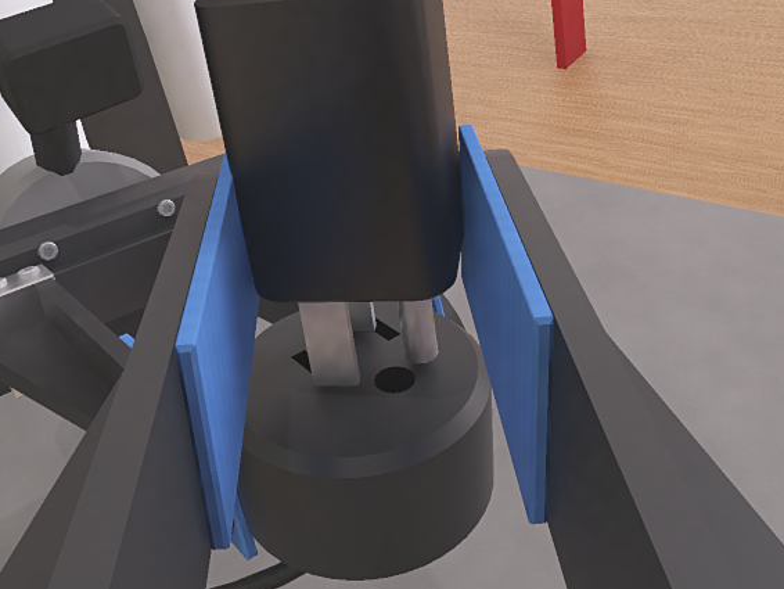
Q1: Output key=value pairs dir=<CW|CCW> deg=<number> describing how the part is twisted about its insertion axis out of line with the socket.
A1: dir=CCW deg=41
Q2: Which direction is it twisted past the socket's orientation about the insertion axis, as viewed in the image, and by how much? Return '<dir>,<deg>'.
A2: counterclockwise,41
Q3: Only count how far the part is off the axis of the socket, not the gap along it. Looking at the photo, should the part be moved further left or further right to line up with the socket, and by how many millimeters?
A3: Further left, 2 mm
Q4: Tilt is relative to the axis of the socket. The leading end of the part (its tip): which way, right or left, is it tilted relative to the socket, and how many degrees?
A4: Right, 3°
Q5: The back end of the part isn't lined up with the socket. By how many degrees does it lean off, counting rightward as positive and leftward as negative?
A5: -3°
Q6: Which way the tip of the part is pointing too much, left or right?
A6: It points too much to the right.
